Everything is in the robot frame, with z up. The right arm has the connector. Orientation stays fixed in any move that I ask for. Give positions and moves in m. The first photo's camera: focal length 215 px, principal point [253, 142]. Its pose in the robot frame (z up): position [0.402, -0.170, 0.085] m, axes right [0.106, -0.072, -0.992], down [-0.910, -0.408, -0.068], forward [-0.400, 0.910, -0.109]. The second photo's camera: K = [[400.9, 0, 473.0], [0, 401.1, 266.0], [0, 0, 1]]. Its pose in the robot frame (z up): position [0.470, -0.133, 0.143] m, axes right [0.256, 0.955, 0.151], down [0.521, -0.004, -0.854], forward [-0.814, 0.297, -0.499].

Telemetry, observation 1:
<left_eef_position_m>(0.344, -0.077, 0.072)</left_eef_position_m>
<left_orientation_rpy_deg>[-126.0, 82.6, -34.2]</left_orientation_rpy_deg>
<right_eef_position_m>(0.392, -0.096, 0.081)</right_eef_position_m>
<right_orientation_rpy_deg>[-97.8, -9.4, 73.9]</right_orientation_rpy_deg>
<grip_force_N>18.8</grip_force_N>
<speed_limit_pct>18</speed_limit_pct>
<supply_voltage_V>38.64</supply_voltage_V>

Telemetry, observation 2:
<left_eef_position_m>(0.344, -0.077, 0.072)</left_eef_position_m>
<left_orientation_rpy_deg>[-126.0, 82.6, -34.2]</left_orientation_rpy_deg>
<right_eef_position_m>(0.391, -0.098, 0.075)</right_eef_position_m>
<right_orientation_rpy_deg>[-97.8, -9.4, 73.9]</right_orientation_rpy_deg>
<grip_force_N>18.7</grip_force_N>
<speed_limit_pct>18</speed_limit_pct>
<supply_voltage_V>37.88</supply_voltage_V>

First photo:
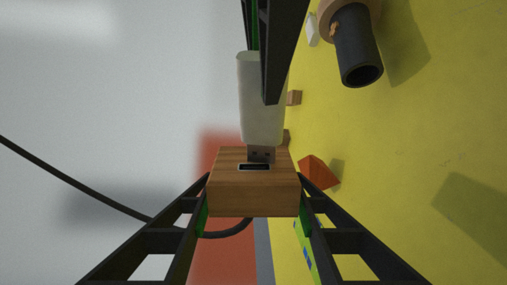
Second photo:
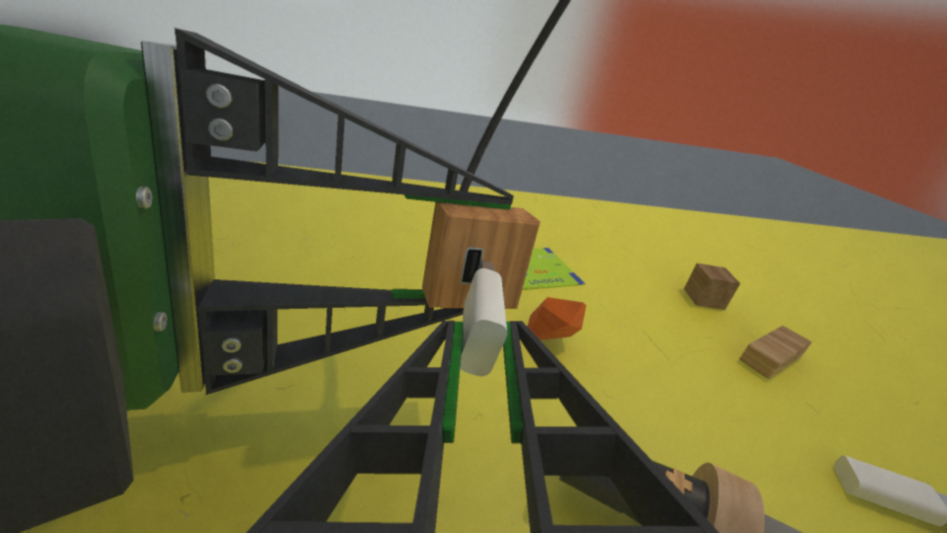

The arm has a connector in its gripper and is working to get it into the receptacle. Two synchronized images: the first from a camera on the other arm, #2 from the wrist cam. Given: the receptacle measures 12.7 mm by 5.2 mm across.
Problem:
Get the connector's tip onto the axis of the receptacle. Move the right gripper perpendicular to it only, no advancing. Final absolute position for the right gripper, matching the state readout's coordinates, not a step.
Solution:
(0.391, -0.102, 0.078)

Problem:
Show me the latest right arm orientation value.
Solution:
[-97.8, -9.4, 73.9]
